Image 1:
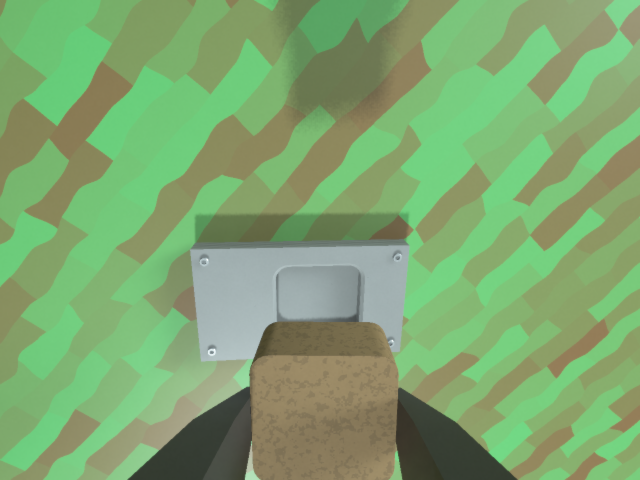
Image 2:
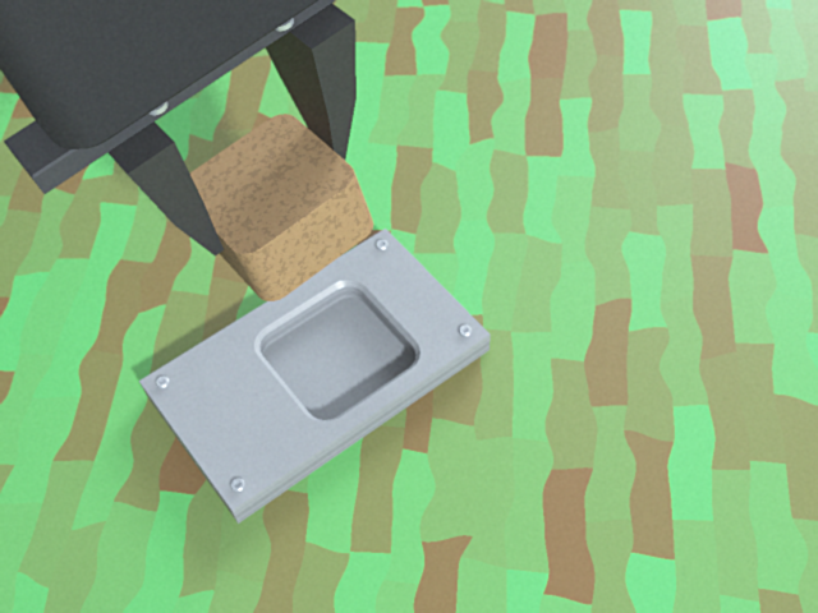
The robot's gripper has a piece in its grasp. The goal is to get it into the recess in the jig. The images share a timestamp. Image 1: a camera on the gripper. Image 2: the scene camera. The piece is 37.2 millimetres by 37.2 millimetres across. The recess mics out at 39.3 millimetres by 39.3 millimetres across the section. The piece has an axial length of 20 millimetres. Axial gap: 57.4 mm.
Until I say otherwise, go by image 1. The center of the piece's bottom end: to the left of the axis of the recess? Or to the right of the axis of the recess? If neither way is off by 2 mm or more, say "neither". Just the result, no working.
Left

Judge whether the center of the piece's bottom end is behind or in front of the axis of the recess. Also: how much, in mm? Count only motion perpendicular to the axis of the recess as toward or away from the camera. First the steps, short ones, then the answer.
Image 1: leading end at (323, 378), recess at (318, 306)
Image 2: leading end at (288, 229), recess at (336, 347)
Let g be the gap along the axis, d the offset away from image 1's camera, and s the offset to the right in image 1
s ≈ -3.2 mm
In image 1 it looks 21.6 mm out along the axis: 0.48 g + 0.88 d + 0.02 s = 21.6
In image 2 it looks 34.3 mm out along the axis: 0.55 g - 0.68 d + 0.49 s = 34.3
Solving: g = 57.1 mm, d = -6.5 mm
Answer: In front, 6.5 mm

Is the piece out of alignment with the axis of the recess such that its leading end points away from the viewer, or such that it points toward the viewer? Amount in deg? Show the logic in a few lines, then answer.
Leading end at (323, 378)
20 mm back along its center line: (323, 421)
If it were straight, that would be at (332, 429)
The difference has a component of 8.1 px toward the viewer
At about 3.08 px/mm, that's 8.1 / 3.08 = 2.6 mm
Its tail end leans asin(2.6 / 20) = 7° that way, so its leading end points away from the viewer
Answer: Away, 7°

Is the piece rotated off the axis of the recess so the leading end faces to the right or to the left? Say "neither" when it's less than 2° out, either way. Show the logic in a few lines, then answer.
Leading end at (323, 378)
20 mm back along its center line: (323, 421)
If it were straight, that would be at (332, 429)
The difference has a component of 7.2 px to the left
At about 3.9 px/mm, that's 7.2 / 3.9 = 1.8 mm
Its tail end leans asin(1.8 / 20) = 5° that way, so its leading end points to the right
Answer: Right
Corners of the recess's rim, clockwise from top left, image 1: (275, 268), (362, 266), (358, 341), (277, 345)
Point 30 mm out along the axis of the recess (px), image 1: (326, 343)
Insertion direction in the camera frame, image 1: [-0.10, -0.30, 0.95]
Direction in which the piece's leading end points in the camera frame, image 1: [0.01, -0.19, 0.98]
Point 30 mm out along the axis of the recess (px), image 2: (325, 293)
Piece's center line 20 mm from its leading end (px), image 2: (265, 181)
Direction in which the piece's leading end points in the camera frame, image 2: [0.21, 0.58, 0.79]
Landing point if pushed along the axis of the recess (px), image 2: (315, 343)
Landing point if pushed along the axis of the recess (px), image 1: (309, 295)

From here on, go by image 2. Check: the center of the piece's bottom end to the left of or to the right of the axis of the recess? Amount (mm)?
Left, 6.3 mm

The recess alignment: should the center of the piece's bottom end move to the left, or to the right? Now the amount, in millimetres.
Right, 6.3 mm
